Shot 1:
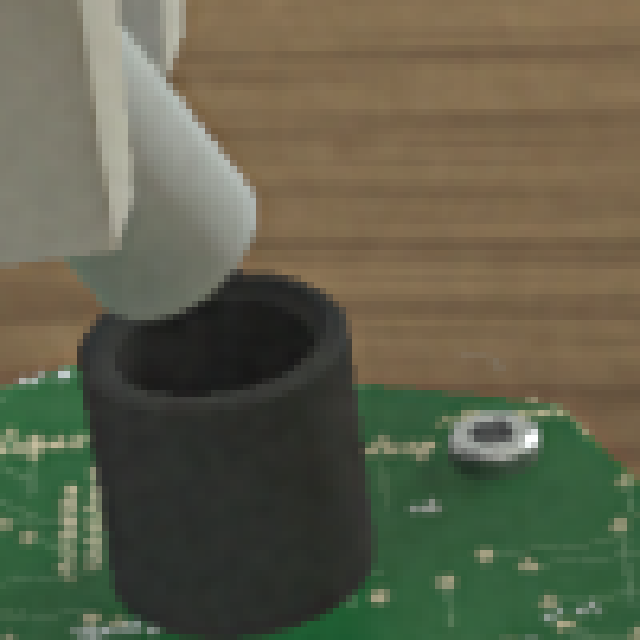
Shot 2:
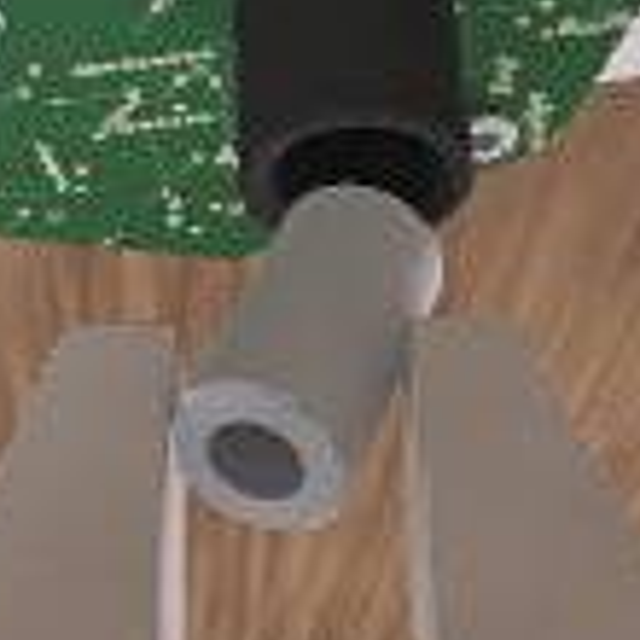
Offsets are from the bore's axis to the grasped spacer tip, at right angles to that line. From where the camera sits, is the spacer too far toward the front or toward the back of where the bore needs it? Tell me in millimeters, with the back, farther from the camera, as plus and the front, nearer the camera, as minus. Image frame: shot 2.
-1.5 mm
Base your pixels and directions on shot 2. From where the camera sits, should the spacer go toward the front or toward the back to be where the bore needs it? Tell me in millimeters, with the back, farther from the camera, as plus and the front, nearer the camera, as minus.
+1.5 mm
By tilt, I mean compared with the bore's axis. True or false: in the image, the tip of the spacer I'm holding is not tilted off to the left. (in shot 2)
True
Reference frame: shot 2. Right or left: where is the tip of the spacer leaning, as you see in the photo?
right
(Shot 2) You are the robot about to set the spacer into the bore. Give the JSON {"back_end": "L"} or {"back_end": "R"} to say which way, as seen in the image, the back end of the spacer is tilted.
{"back_end": "L"}
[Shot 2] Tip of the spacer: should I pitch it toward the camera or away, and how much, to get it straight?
Toward, 22°
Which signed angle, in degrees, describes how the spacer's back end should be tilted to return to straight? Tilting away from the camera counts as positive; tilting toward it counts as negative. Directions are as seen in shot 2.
+22°
